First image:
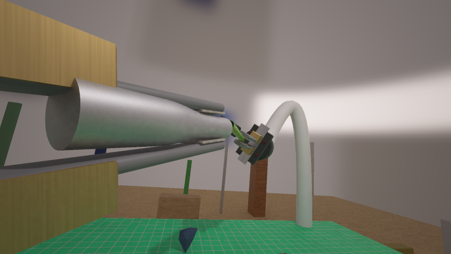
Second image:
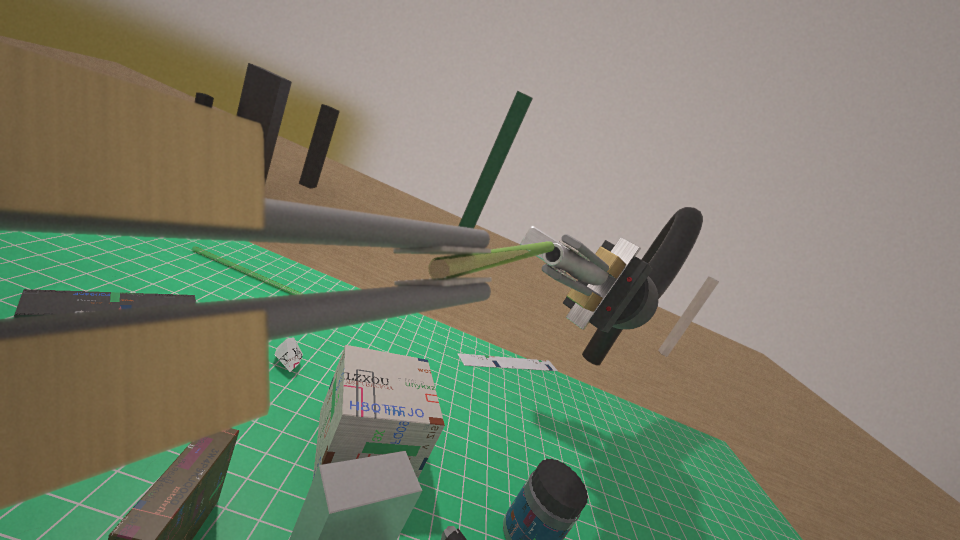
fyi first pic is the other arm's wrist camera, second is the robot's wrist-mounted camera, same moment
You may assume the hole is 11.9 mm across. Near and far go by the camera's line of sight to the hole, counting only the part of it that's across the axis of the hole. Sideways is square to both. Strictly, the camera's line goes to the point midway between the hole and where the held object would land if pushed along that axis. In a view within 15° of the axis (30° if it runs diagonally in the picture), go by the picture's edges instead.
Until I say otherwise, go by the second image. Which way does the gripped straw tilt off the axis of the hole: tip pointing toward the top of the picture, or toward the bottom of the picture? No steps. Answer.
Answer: Up
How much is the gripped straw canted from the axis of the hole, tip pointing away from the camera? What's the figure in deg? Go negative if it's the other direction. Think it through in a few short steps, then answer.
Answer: Tip at [549, 246]
50 mm back along its center line: [531, 250]
If it were straight, that would be at [513, 229]
The difference has a component of 22.7 px nearer to the camera
At about 1.47 px/mm, that's 22.7 / 1.47 = 15.4 mm
Its rear end leans asin(15.4 / 50) = 18° that way, so its tip points further from the camera
Answer: 18
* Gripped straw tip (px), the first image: [229, 124]
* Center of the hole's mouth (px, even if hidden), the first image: [223, 128]
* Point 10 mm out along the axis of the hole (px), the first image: [229, 129]
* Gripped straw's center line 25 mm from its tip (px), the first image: [233, 128]
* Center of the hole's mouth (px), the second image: [552, 254]
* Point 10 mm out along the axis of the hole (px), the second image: [546, 251]
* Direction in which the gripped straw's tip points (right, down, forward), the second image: [0.37, -0.10, 0.92]
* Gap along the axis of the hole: 10.8 mm
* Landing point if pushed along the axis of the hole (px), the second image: [555, 249]
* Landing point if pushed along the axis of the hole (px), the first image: [223, 123]
